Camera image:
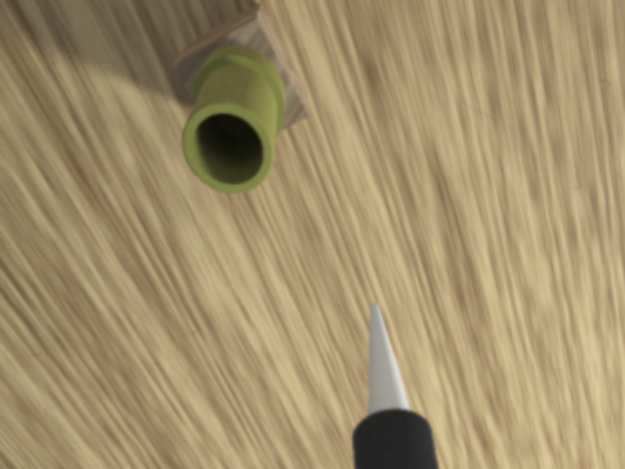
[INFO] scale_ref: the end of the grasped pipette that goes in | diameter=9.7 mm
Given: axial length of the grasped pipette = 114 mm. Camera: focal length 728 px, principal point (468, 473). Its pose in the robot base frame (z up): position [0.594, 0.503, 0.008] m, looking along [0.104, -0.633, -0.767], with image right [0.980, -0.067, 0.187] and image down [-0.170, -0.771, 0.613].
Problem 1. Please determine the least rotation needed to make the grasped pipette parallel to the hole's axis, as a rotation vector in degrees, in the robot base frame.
[-11, 2, 0]
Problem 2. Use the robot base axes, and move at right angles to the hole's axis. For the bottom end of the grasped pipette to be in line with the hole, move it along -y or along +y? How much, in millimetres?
+y, 34 mm
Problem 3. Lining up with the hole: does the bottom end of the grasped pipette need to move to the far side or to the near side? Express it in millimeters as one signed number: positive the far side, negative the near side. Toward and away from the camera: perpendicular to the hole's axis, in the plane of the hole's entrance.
-29
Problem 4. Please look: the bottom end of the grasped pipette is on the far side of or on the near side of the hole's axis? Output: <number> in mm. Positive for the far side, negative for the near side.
29
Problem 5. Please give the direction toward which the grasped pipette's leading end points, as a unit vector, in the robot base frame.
[0.03, 0.19, -0.98]
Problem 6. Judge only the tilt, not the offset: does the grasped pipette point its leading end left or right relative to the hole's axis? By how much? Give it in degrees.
0 degrees
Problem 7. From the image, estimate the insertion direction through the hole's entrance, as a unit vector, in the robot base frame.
[0.00, 0.00, -1.00]
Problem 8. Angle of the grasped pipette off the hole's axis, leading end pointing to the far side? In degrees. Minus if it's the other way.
-11
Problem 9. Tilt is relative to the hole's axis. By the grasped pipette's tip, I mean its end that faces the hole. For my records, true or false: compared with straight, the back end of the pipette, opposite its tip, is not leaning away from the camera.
False
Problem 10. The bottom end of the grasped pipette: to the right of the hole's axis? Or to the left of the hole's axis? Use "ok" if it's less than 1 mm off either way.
Right
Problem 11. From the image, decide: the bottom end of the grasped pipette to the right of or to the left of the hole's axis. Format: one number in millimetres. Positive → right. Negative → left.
31
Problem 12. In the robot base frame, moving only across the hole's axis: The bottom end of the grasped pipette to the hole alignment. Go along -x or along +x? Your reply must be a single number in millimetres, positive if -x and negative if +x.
26
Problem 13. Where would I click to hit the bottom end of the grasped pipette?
(374, 305)
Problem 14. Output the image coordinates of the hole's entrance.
(228, 149)
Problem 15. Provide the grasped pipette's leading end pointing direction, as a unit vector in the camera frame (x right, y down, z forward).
[-0.17, -0.75, 0.64]
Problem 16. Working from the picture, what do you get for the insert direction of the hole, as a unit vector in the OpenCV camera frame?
[-0.19, -0.61, 0.77]
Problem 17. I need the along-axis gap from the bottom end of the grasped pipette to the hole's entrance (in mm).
17 mm
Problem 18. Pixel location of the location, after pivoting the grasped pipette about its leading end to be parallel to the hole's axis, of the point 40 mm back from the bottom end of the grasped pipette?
(392, 396)
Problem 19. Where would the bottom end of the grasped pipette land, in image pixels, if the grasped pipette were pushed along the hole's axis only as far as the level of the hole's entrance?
(368, 276)
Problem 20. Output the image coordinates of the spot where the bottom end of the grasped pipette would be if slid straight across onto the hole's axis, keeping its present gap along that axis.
(223, 172)
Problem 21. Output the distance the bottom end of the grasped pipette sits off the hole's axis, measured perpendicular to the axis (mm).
42 mm
